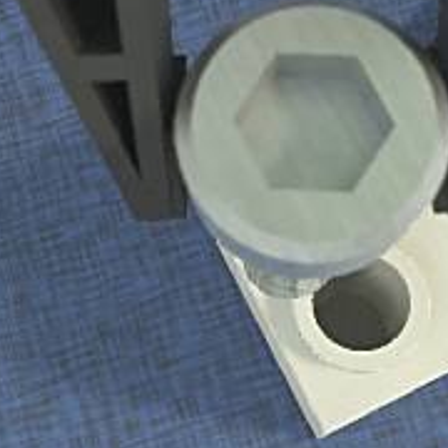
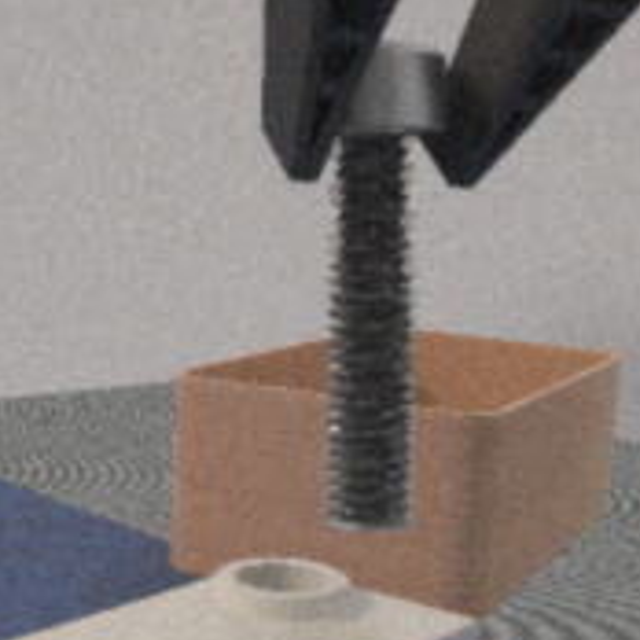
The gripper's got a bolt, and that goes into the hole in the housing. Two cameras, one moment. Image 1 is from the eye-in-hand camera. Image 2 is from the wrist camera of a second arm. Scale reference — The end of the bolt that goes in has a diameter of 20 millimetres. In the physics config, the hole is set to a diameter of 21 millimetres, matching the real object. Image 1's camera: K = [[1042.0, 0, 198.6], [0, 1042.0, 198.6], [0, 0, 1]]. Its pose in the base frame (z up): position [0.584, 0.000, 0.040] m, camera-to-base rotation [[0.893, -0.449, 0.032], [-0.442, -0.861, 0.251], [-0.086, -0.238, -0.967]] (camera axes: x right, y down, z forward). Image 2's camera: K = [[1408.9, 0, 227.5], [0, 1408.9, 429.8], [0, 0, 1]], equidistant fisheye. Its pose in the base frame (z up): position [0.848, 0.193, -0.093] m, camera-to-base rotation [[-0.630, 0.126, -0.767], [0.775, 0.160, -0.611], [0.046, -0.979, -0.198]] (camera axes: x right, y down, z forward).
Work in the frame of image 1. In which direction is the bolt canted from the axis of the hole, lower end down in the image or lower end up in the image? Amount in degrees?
Up, 3°
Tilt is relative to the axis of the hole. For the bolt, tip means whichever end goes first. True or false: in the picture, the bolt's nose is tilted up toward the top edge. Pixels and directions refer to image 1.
True
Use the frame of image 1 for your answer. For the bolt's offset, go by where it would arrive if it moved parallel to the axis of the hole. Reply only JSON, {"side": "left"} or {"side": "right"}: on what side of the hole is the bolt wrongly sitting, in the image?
{"side": "left"}
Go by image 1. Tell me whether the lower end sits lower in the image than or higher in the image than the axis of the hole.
Higher
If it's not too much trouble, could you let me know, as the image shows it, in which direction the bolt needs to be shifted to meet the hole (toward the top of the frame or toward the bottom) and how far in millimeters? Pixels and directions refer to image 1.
Toward the bottom of the frame, 8.5 mm
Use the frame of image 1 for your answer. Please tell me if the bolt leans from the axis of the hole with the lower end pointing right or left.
Left
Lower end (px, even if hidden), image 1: [287, 252]
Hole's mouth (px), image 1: [361, 302]
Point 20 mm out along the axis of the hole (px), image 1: [367, 287]
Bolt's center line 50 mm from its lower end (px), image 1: [296, 207]
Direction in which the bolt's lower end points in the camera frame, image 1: [0.06, 0.19, 0.98]
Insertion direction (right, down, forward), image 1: [0.09, 0.24, 0.97]
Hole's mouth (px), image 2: [282, 577]
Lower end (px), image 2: [367, 522]
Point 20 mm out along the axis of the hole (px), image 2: [287, 487]
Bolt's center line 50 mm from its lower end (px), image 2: [371, 288]
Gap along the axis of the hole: 13.3 mm
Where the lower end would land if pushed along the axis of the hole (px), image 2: [363, 582]
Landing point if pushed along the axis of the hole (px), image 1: [288, 264]
